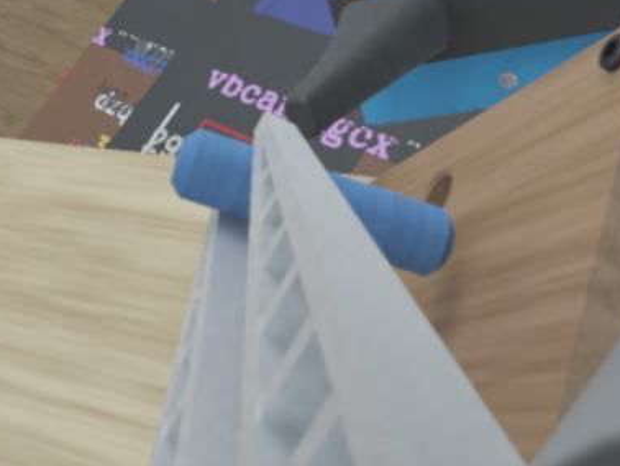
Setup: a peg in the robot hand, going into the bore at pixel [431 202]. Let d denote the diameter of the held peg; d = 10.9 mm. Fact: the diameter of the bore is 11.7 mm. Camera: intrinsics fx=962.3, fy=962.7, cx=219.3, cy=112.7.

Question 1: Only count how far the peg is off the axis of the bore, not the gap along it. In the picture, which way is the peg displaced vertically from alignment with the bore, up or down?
Down
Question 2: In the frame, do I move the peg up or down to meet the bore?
up
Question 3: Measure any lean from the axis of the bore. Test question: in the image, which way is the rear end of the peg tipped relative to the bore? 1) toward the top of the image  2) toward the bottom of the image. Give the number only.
2
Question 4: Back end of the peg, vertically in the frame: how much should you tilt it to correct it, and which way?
8°, up
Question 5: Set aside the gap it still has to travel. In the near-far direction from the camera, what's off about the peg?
It's too near the camera.
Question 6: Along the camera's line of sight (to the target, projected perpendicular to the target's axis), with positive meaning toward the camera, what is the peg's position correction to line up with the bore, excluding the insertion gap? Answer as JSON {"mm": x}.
{"mm": -24.3}
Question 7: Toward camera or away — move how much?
24.3 mm away from the camera.
